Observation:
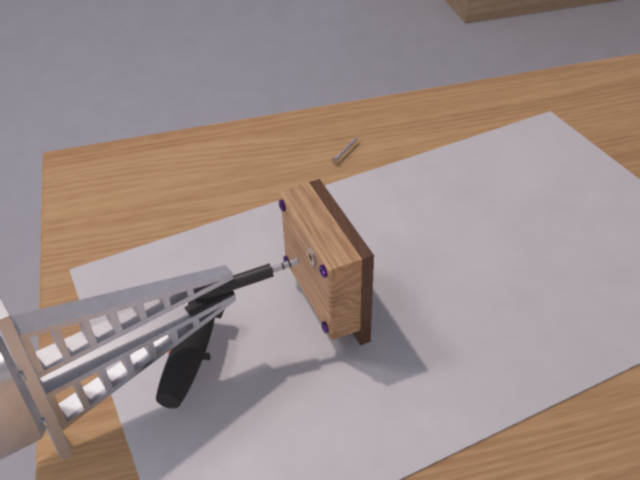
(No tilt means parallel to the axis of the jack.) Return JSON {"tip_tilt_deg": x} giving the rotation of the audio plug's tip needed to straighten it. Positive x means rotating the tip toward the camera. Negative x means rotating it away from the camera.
{"tip_tilt_deg": -9}

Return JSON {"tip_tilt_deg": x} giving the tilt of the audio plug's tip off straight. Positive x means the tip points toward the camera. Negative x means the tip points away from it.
{"tip_tilt_deg": 9}
